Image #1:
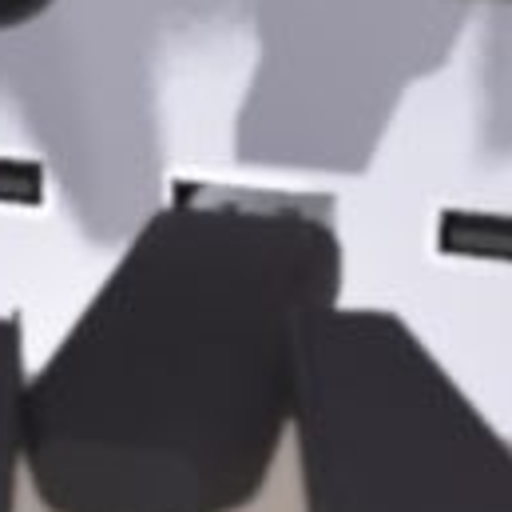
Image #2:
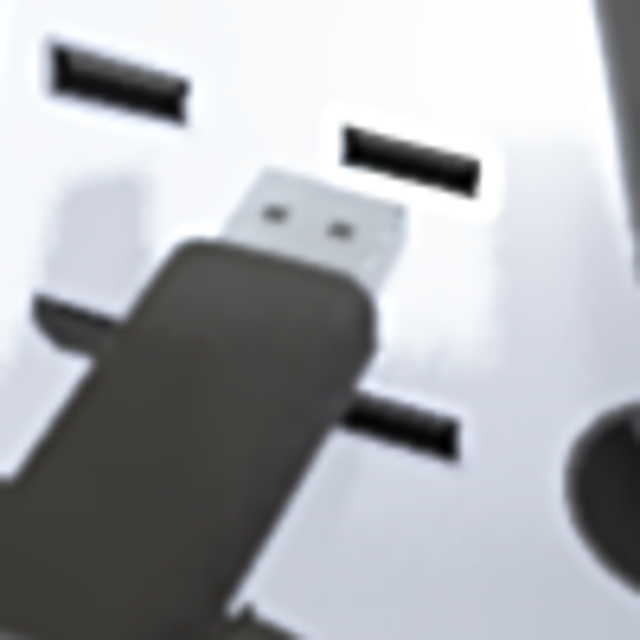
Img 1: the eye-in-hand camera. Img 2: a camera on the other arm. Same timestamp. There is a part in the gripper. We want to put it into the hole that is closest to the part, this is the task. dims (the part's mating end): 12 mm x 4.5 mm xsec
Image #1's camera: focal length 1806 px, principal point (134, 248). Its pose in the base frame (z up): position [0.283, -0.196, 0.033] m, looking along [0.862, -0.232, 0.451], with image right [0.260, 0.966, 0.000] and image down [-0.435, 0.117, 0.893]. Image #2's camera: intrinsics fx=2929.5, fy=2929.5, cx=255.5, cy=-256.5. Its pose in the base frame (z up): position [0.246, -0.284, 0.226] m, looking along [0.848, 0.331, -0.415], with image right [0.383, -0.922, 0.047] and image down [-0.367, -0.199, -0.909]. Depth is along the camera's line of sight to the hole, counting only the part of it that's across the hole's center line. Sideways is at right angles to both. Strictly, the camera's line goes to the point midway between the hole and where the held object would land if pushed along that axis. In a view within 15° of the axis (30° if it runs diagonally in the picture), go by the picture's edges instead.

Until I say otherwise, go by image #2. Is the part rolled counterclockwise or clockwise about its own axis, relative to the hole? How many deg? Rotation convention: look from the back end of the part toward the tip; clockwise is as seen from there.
Counterclockwise, 1°
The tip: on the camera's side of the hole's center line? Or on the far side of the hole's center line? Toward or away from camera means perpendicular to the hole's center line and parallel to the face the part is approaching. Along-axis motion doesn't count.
Far side
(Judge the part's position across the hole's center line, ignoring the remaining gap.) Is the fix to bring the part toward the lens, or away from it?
Toward the lens, 3.8 mm.
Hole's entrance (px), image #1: (234, 206)
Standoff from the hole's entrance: 4.6 mm
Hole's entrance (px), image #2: (409, 161)
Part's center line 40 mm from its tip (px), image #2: (111, 553)
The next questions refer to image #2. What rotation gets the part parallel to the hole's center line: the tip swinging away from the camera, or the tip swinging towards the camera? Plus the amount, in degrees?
Away, 5°
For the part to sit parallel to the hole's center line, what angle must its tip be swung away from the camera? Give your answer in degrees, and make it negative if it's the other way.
5
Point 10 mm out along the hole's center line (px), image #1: (210, 255)
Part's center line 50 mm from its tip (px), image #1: (121, 475)
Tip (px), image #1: (270, 210)
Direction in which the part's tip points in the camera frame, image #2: [0.39, -0.45, 0.81]
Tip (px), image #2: (336, 202)
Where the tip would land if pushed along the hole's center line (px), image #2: (357, 173)
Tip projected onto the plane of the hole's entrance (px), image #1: (280, 189)
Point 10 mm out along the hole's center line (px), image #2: (364, 227)
